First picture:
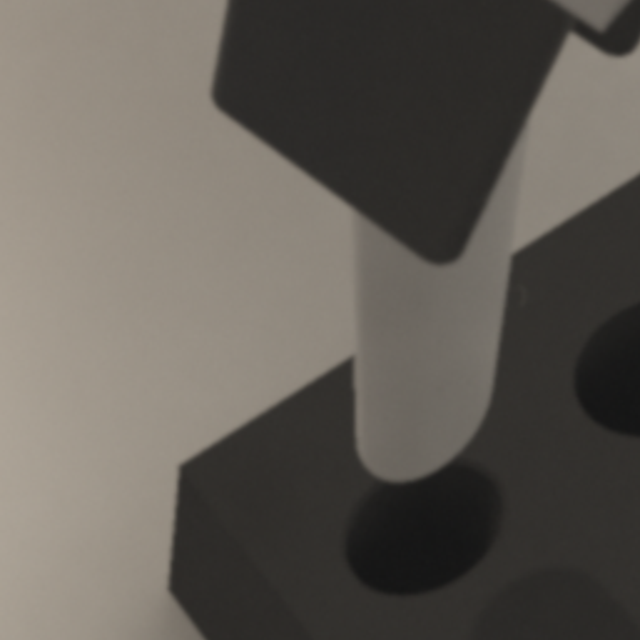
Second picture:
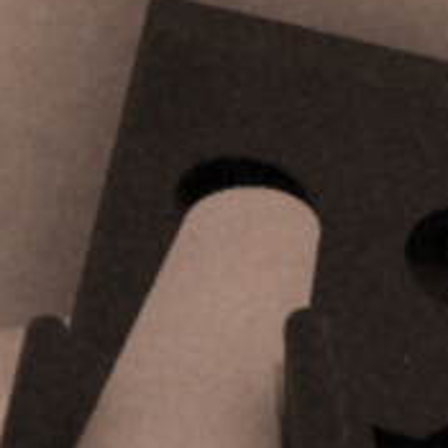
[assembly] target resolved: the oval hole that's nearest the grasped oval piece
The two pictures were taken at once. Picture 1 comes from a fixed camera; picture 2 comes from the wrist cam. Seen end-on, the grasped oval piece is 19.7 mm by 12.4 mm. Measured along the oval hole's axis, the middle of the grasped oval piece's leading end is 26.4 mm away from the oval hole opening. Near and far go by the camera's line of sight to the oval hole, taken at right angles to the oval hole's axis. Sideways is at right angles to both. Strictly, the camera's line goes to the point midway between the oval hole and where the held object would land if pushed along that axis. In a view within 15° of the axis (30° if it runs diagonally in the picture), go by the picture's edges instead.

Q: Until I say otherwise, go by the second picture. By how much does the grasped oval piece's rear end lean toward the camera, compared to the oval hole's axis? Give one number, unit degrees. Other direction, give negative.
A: 4
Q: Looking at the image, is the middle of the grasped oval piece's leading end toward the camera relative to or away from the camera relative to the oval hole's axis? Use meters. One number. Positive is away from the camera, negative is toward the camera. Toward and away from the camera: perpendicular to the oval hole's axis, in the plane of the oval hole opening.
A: -0.0047
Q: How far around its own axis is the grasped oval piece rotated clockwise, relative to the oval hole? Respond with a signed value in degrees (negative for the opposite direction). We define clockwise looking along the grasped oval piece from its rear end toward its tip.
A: -16
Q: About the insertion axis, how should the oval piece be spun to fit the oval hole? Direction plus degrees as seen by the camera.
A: CW 16°
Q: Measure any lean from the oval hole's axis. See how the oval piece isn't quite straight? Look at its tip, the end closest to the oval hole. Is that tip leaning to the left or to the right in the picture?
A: Right
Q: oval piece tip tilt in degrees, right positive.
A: 8
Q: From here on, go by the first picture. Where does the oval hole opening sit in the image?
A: (425, 525)
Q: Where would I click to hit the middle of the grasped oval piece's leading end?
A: (424, 409)
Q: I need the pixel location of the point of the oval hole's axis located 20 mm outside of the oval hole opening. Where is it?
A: (452, 454)
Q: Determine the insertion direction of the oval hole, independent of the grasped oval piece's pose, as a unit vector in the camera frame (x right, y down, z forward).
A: [-0.02, 0.54, 0.84]
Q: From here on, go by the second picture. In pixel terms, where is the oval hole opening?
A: (243, 205)
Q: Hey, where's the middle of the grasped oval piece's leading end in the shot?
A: (251, 228)
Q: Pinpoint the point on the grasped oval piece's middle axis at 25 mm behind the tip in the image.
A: (234, 282)
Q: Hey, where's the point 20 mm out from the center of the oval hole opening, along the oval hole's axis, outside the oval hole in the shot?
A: (253, 245)
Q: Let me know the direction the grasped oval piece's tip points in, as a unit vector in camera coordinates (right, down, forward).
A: [0.10, -0.08, 0.99]
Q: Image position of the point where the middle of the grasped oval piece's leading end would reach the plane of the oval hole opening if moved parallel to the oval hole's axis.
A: (238, 177)
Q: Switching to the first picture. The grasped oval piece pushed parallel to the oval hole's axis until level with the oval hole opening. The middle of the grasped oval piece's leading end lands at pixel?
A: (392, 507)
